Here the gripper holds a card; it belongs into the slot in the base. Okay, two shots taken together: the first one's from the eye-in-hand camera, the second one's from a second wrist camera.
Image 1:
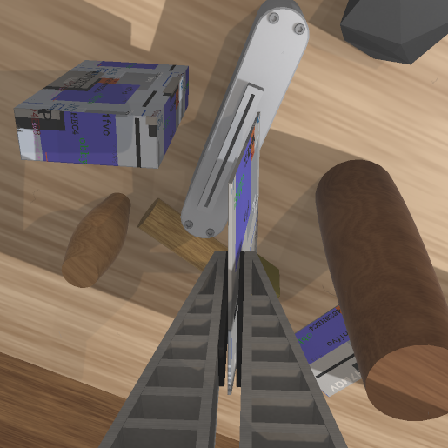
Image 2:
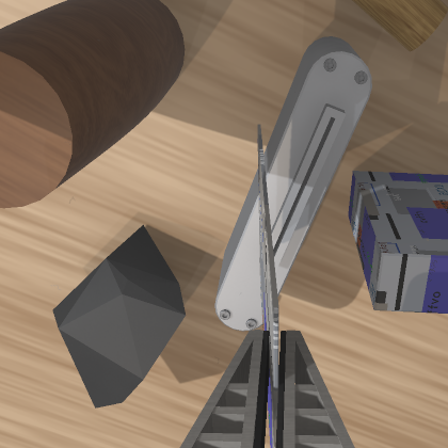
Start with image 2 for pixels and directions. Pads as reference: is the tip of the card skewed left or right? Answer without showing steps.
left

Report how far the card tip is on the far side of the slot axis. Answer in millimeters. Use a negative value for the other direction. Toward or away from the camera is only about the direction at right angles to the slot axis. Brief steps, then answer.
Image 2: tip at (260, 209), slot at (300, 193)
Image 1: tip at (257, 182), slot at (228, 153)
Let g be the gap along the axis, d the offset away from image 2's camera, and s the offset to the right in image 2
s ≈ -12.7 mm
In image 2 it looks 3.6 mm out along the axis: 0.33 g + 0.94 d + 0.08 s = 3.6
In image 1 it looks 8.7 mm out along the axis: 0.38 g - 0.91 d + 0.18 s = 8.7
Solving: g = 22.1 mm, d = -2.8 mm
Answer: -2.8

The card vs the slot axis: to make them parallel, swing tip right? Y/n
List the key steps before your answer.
Tip at (260, 209)
50 mm back along its center line: (267, 308)
If it were straight, that would be at (255, 286)
The difference has a component of 12.0 px right
At about 4.26 px/mm, that's 12.0 / 4.26 = 2.8 mm
Its back end leans asin(2.8 / 50) = 3° that way, so its tip points left
Answer: yes

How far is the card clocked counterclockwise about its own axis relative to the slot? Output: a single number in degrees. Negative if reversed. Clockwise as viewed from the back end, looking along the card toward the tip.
+22

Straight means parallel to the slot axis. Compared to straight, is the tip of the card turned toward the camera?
Yes

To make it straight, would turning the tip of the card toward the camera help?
No

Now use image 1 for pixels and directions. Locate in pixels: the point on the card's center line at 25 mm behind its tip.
(252, 205)

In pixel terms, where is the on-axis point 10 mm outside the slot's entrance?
(226, 163)

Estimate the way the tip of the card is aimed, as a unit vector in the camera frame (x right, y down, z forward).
[0.14, -0.33, 0.93]

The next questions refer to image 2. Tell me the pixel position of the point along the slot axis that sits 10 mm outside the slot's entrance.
(300, 203)

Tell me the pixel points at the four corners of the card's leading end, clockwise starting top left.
(257, 128), (260, 128), (262, 279), (260, 279)

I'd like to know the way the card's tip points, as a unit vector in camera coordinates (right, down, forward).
[-0.03, -0.54, 0.84]

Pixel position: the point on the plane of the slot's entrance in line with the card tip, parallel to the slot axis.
(261, 185)

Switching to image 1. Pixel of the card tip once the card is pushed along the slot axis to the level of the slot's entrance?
(258, 160)
